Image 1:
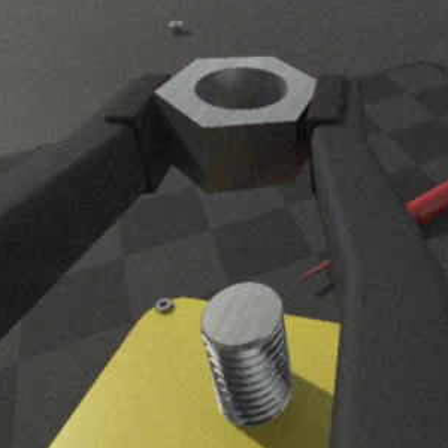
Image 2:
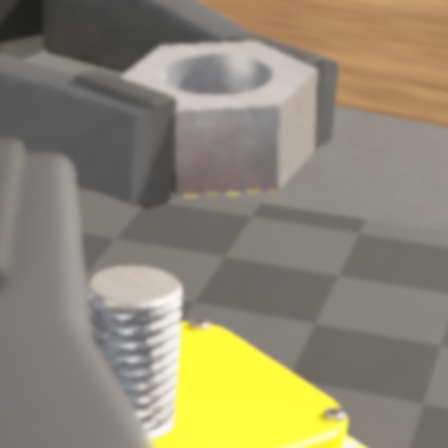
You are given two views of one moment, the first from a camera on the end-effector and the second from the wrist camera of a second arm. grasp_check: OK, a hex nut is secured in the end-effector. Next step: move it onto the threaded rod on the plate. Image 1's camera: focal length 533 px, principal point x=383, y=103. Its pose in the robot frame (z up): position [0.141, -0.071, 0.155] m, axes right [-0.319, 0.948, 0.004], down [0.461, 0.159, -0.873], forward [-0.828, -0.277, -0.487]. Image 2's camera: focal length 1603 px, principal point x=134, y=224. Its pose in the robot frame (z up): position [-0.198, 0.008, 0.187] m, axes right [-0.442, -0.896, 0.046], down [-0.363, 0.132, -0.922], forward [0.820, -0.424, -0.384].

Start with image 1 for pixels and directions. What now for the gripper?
Swing the hex nut's top 6° left, pivoting on its lower end. Move the hex nut 7 mm left and 19 mm towards the camera. Then guide it straight on.
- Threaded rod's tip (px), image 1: x=241, y=311
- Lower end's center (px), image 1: x=243, y=148
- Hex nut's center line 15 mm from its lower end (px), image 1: x=242, y=94
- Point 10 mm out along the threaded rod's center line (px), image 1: x=236, y=282
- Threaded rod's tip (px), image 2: x=135, y=284
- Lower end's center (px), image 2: x=217, y=157
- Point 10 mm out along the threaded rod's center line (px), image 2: x=137, y=239
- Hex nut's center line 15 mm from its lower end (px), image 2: x=217, y=84
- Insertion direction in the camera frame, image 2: [-0.05, 0.92, 0.38]
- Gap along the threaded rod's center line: 34 mm
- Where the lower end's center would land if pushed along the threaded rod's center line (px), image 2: x=206, y=317
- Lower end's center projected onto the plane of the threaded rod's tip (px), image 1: x=258, y=251
